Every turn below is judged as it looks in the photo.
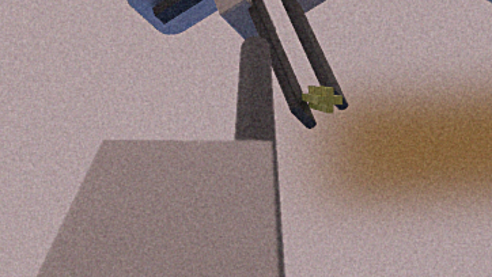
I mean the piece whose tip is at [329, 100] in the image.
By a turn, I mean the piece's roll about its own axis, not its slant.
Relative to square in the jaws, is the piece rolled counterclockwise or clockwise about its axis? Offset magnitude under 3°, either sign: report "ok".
clockwise

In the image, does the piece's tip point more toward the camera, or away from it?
toward
